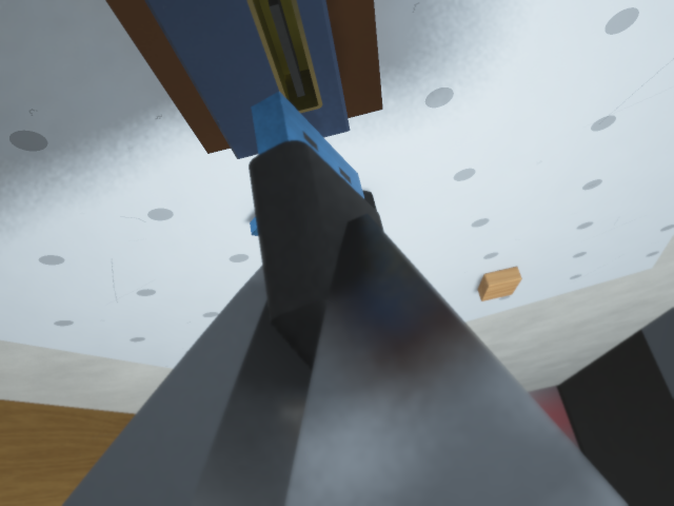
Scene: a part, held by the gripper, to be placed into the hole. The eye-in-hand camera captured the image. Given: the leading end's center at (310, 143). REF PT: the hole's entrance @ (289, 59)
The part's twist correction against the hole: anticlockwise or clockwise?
The twist correction is clockwise.
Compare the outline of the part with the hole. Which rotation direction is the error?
Counterclockwise
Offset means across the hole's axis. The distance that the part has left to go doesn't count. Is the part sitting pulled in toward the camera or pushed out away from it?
Pushed out away from the camera, 3 mm.
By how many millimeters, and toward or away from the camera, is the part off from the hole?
3 mm away from the camera.
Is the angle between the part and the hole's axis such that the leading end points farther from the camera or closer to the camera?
Farther
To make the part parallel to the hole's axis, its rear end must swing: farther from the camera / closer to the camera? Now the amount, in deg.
2 degrees farther
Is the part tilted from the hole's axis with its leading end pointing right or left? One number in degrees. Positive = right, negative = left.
0
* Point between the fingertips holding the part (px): (336, 253)
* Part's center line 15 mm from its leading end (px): (325, 212)
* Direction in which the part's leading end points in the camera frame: [-0.19, -0.88, 0.44]
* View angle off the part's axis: 51 degrees
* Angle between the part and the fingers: 21 degrees
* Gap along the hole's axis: 18 mm
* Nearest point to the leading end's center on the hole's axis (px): (305, 133)
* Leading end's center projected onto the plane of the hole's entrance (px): (295, 70)
